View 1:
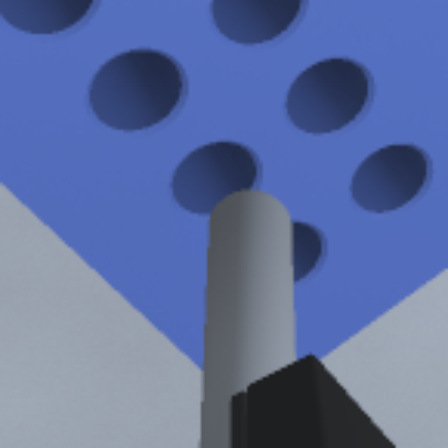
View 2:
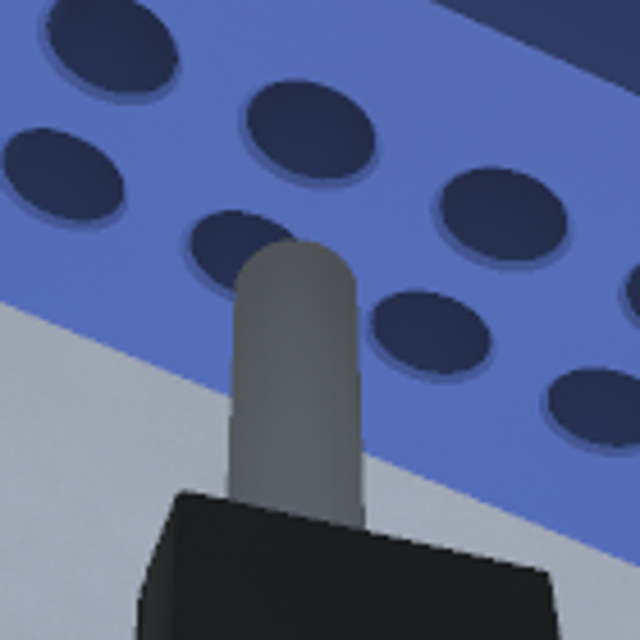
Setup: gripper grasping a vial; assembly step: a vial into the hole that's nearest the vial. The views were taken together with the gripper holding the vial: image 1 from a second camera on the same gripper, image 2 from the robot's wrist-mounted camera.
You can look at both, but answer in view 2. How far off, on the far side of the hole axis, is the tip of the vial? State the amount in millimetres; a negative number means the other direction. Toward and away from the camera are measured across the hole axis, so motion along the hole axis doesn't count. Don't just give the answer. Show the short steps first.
View 2: tip at (296, 283), hole at (308, 136)
View 1: tip at (250, 219), hole at (216, 181)
Let g be the gap along the axis, d the offset away from view 2's camera, and s the offset to the right in view 2
s ≈ 3.1 mm
In view 2 it looks 10.8 mm out along the axis: 0.72 g + 0.7 d - 0.01 s = 10.8
In view 1 it looks 1.3 mm across the axis (right is positive): 0.97 d - 0.25 s = 1.3
Solving: g = 13.0 mm, d = 2.1 mm
Answer: 2.1

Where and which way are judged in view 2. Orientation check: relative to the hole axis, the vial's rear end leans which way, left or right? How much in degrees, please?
Right, 12°

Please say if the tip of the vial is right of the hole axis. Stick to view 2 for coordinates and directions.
Yes

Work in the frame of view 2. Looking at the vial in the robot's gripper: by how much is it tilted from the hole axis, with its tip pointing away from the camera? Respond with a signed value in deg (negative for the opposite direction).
15

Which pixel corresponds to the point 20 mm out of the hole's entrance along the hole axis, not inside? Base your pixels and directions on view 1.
(271, 283)

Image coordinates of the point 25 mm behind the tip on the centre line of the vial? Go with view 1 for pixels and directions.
(249, 371)

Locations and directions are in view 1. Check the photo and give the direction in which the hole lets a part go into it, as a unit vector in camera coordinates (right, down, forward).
[-0.40, -0.58, 0.71]

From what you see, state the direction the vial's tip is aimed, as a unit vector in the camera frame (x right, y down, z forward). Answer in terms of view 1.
[-0.09, -0.60, 0.80]

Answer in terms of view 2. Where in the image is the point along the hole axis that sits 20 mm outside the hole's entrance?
(237, 320)

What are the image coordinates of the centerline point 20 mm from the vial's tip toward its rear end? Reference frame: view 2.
(295, 458)

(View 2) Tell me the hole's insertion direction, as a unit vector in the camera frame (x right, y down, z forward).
[0.19, -0.71, 0.68]

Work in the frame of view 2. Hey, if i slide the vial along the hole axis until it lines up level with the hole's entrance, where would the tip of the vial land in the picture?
(338, 167)

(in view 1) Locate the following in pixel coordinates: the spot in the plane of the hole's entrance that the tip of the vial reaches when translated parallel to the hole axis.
(215, 156)
